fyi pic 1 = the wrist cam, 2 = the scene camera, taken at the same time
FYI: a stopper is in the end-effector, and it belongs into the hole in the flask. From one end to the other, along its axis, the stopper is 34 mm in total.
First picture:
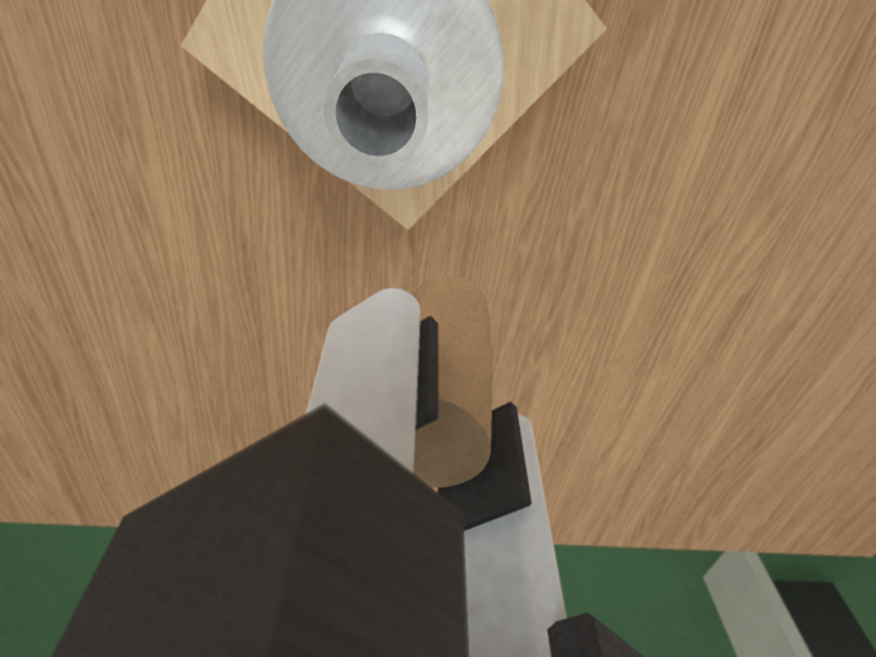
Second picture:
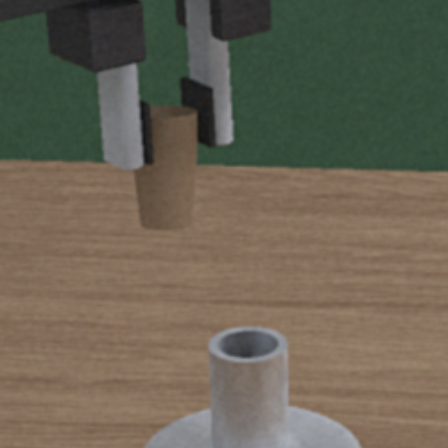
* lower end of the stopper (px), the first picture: (449, 308)
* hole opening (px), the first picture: (376, 116)
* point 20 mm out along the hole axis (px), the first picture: (370, 143)
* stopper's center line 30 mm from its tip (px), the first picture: (426, 421)
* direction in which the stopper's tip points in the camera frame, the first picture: [0.14, -0.60, 0.79]
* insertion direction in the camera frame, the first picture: [-0.03, -0.61, 0.79]
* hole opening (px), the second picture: (247, 344)
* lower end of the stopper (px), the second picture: (166, 224)
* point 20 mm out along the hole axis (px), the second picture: (246, 287)
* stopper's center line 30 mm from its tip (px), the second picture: (163, 126)
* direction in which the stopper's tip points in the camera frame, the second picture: [0.01, 0.96, 0.26]
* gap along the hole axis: 48.7 mm
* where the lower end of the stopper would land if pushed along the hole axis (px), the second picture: (173, 368)
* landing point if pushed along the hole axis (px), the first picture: (441, 203)
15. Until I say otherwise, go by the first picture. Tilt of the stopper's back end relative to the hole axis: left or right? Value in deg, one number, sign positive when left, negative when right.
9
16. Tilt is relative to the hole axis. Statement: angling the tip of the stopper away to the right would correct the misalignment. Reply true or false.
false
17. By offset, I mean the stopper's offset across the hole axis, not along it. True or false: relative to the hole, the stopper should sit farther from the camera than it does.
False
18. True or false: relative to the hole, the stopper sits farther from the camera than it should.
True
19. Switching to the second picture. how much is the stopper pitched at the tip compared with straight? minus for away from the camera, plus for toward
+9°
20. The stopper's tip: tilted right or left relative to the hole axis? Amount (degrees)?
left, 1°
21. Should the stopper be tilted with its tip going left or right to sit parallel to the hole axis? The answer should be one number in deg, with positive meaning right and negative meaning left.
1
